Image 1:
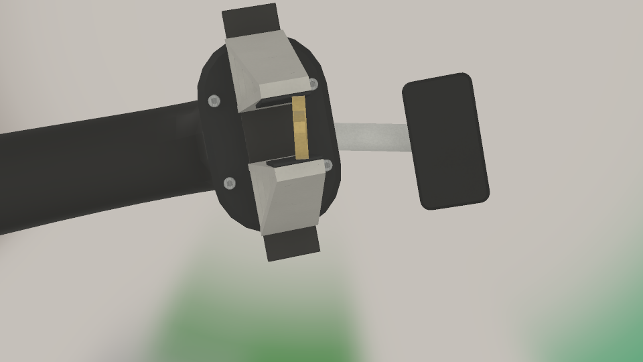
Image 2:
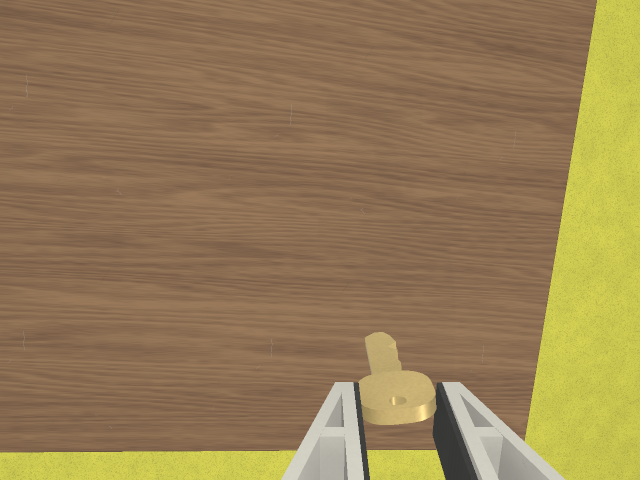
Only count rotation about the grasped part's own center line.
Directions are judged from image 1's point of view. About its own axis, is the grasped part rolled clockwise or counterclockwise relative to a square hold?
clockwise
